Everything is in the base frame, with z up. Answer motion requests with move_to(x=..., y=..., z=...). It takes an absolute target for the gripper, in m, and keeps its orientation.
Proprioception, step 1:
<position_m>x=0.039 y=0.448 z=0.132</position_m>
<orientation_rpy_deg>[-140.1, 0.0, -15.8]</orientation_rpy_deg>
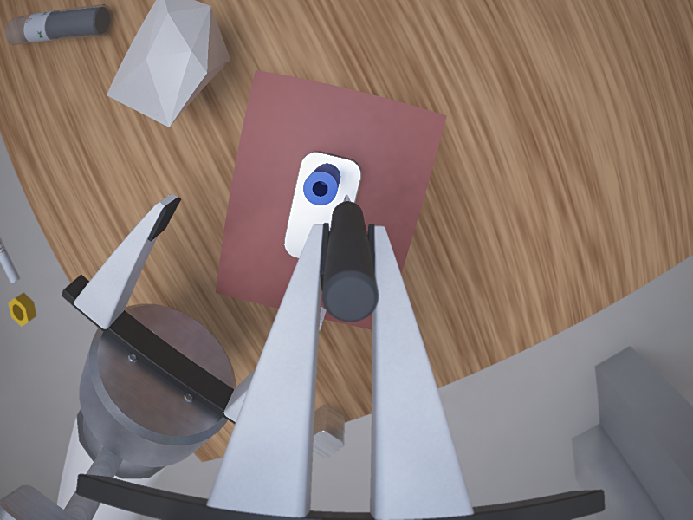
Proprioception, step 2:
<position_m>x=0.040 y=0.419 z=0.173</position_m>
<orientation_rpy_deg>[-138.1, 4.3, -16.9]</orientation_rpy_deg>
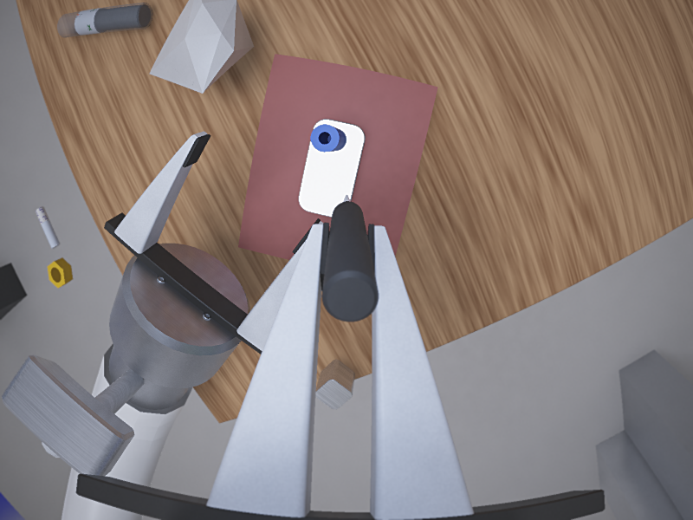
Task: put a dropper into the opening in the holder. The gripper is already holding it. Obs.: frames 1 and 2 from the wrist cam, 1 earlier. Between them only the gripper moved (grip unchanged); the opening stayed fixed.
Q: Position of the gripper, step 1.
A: x=0.039 y=0.448 z=0.132
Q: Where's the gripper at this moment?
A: x=0.040 y=0.419 z=0.173
